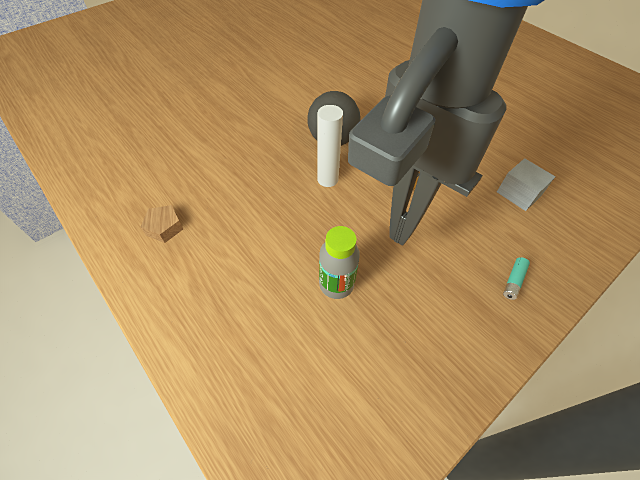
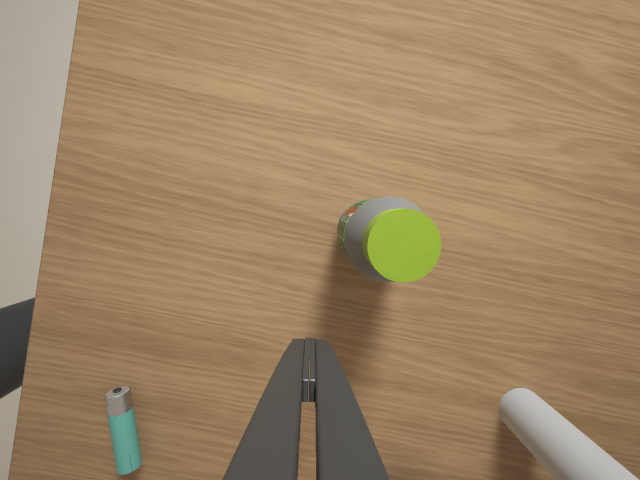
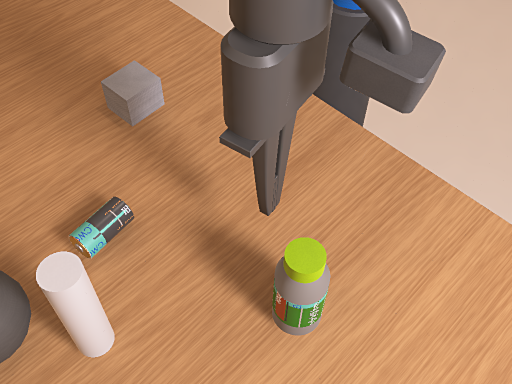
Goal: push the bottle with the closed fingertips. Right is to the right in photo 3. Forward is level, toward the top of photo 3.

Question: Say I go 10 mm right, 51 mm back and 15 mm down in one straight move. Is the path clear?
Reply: No
